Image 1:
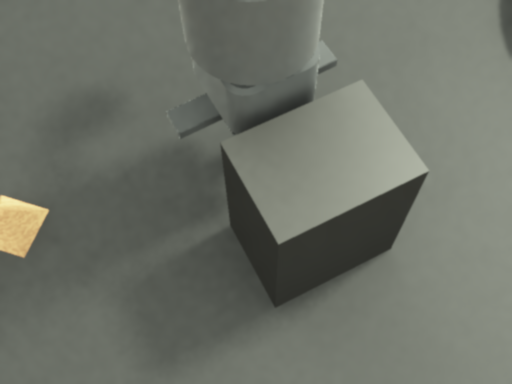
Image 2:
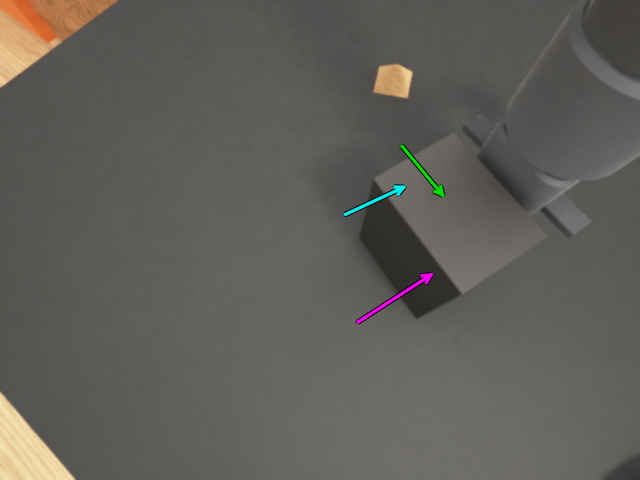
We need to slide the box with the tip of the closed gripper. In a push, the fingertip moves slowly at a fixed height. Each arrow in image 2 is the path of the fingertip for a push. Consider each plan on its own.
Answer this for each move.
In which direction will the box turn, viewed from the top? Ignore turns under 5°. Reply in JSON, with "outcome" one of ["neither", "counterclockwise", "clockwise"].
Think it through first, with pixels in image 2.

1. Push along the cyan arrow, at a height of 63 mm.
Center of mass: (432, 237)
Path: (345, 214) to (403, 187)
Looking along the push, its line passes 34 mm left of the center of mass.
Pushing on the left turns it clockwise.
Answer: {"outcome": "clockwise"}

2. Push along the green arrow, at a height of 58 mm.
Center of mass: (432, 237)
Path: (401, 146) to (442, 194)
Looking along the push, its line passes 18 mm left of the center of mass.
Pushing on the left turns it clockwise.
Answer: {"outcome": "clockwise"}
